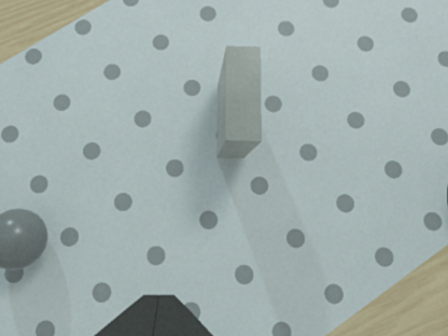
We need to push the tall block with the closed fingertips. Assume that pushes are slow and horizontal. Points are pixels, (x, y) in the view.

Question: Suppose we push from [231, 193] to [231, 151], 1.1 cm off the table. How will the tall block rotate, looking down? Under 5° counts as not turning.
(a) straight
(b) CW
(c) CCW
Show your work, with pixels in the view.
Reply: In the view, it goes mostly up.
The center of mass is at [236, 108]. Projected to the push's height, it's at [232, 117].
The push's line passes through the center of mass.
Pushing up, through the center of mass, slides it with almost no turn.
Answer: a
